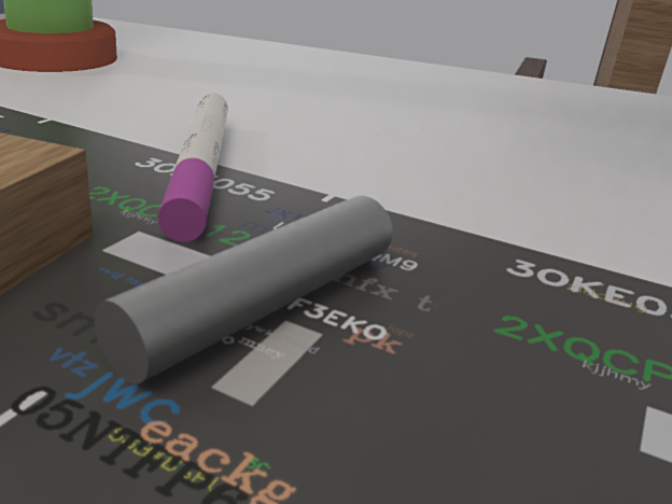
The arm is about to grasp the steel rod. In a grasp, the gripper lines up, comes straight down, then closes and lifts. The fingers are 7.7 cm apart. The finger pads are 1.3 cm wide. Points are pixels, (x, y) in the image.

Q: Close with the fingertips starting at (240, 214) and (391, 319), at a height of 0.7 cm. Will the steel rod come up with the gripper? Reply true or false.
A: true
